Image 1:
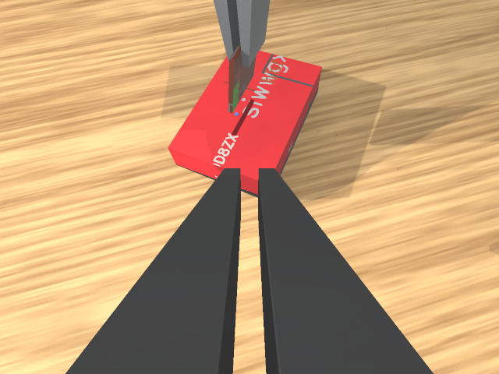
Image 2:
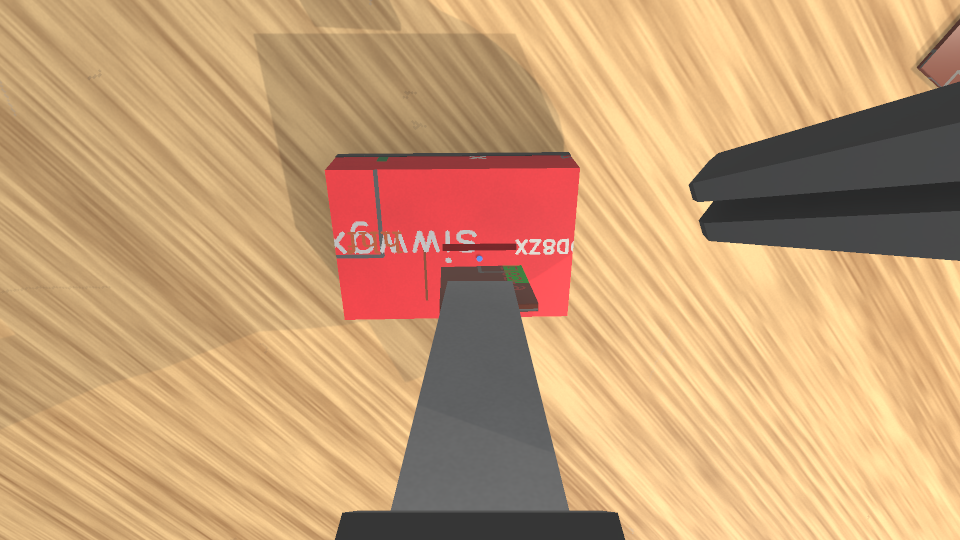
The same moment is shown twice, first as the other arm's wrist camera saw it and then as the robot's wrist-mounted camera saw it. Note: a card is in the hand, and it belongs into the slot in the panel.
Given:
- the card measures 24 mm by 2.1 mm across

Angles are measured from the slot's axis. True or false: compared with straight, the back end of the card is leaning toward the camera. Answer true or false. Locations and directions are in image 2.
true
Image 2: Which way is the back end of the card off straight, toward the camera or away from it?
Toward the camera, by 9°.
